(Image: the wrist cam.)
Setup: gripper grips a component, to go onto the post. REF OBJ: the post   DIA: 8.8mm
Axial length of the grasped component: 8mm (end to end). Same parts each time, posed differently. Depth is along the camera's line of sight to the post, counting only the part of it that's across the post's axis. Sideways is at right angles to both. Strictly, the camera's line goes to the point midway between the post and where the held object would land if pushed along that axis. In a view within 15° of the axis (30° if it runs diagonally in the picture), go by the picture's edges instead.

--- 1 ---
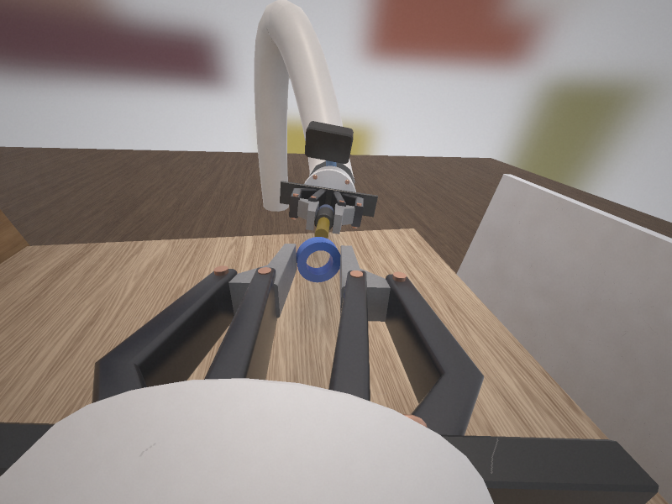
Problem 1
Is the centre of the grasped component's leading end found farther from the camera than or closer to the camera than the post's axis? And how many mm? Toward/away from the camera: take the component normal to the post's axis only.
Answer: Farther, 0.4 mm
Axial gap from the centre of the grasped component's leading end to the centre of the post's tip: 30.8 mm

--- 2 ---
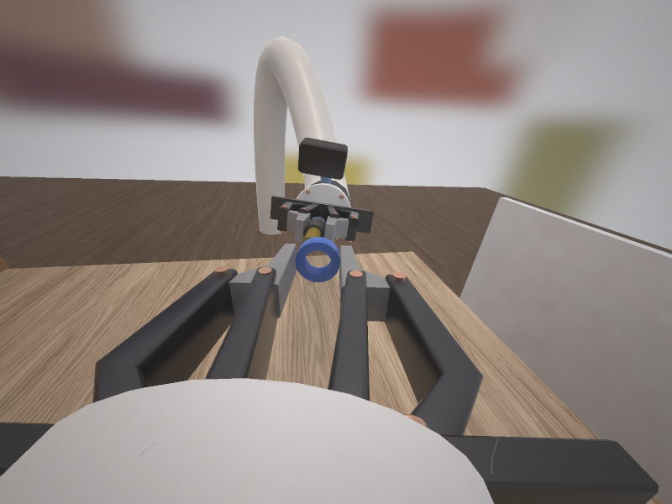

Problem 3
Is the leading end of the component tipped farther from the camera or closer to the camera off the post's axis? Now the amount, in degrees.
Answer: Closer, 6.4 deg

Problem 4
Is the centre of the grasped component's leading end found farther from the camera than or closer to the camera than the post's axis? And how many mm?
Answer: Farther, 0.8 mm
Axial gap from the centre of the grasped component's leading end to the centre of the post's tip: 11.6 mm

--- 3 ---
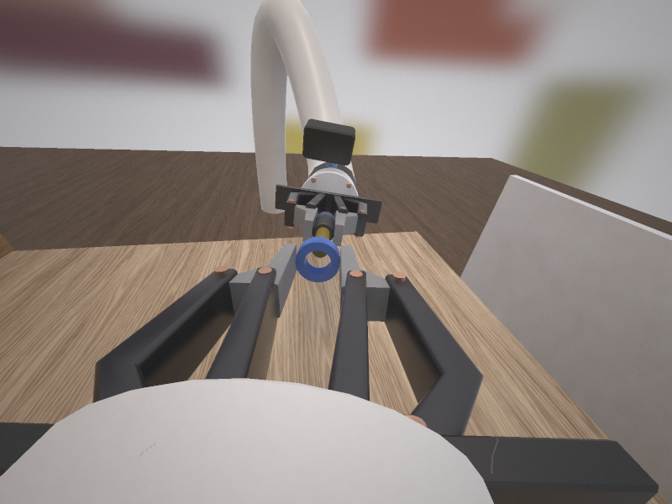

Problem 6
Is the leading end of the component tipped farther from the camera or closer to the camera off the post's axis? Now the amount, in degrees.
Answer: 0.0 deg

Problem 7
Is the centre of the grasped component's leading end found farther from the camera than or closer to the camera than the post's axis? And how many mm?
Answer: 0.0 mm
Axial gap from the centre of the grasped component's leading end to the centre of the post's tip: 7.8 mm

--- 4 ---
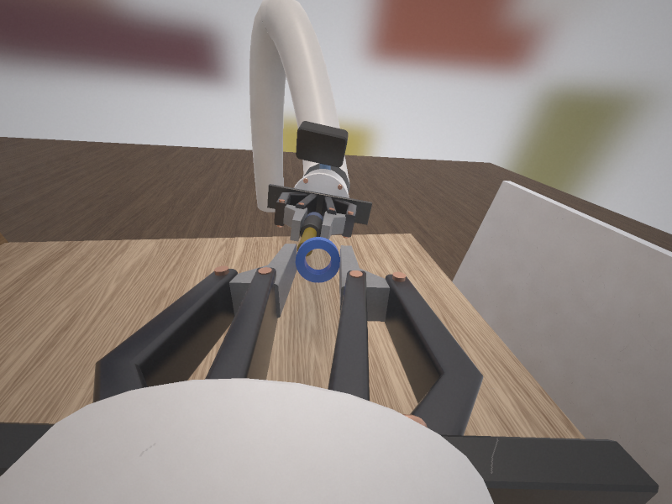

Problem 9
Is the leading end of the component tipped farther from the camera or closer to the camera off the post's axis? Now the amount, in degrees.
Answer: Farther, 9.8 deg

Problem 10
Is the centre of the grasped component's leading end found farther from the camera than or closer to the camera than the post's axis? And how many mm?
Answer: Closer, 3.5 mm
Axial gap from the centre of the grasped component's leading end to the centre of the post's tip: 13.1 mm

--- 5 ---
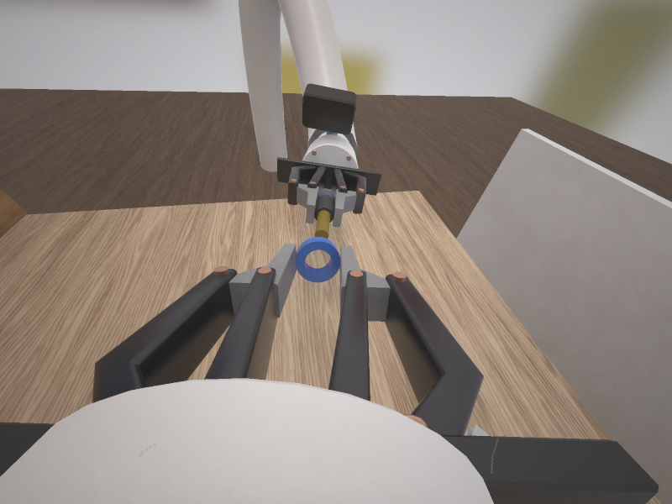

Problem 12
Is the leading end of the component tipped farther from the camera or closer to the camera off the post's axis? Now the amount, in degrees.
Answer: Farther, 15.7 deg

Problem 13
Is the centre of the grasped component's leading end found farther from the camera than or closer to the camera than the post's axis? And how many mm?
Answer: Closer, 4.3 mm
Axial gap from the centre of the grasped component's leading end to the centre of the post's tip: 27.3 mm

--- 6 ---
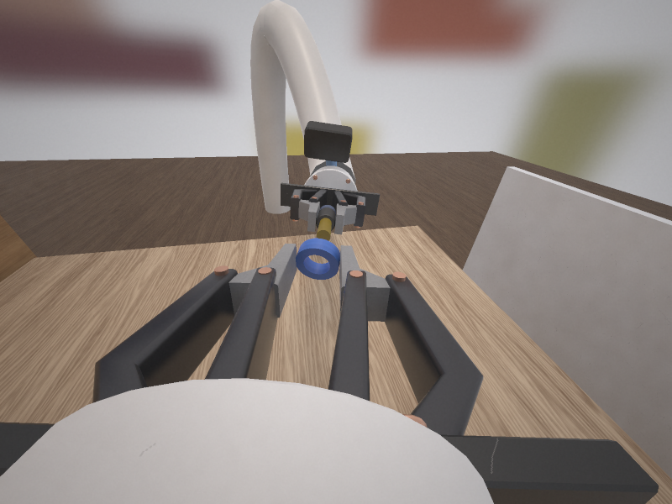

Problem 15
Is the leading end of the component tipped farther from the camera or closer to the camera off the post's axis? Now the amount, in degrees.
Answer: Closer, 19.5 deg

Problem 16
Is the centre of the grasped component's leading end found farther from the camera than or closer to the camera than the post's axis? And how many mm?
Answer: Closer, 0.1 mm
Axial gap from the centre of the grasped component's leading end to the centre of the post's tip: 26.9 mm

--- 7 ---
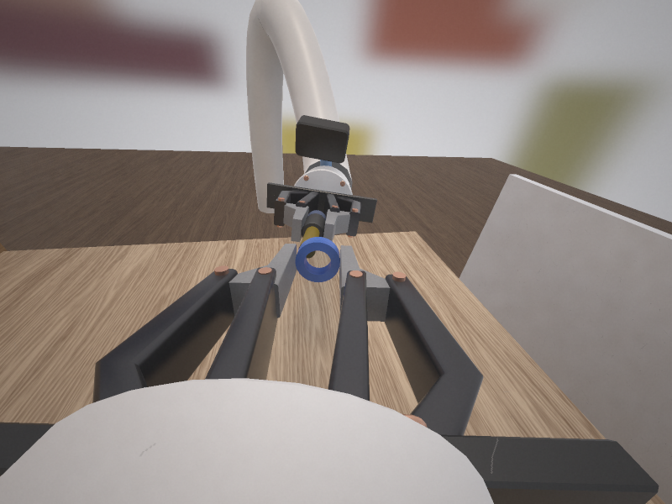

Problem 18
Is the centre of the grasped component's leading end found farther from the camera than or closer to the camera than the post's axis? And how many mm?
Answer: Farther, 0.8 mm
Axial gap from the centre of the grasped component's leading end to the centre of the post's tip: 1.6 mm

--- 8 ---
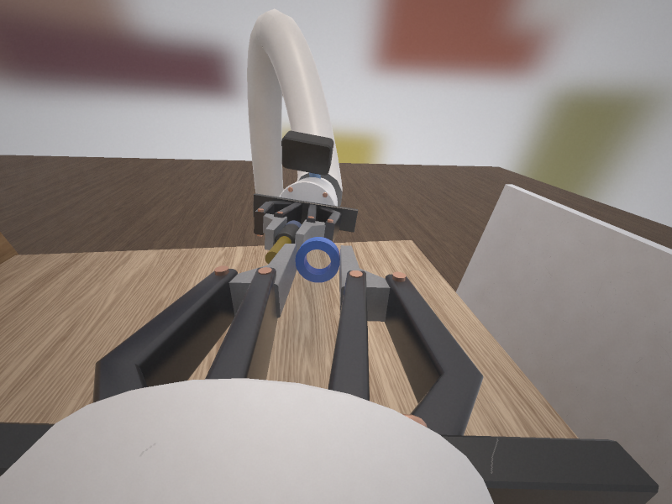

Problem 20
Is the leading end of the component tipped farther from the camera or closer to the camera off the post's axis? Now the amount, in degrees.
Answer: Farther, 3.0 deg

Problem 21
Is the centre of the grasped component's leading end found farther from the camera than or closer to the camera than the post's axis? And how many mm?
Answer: Closer, 16.9 mm
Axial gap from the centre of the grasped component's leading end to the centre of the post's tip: 7.9 mm
